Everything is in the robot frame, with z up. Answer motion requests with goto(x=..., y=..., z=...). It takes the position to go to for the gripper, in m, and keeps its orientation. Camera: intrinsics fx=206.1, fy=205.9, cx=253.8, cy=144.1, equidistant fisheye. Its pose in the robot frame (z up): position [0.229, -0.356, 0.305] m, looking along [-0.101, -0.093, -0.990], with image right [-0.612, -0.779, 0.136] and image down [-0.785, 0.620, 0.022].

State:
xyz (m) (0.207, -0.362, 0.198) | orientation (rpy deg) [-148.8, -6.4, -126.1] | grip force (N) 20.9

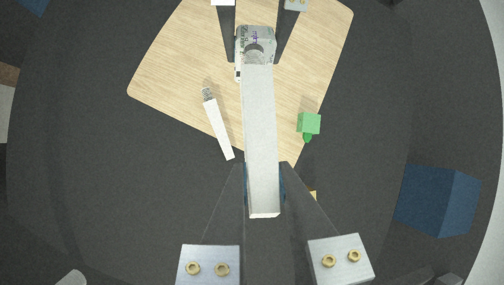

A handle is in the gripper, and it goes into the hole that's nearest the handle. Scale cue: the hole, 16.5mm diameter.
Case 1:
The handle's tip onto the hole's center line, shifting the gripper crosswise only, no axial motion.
goto(x=0.207, y=-0.362, z=0.198)
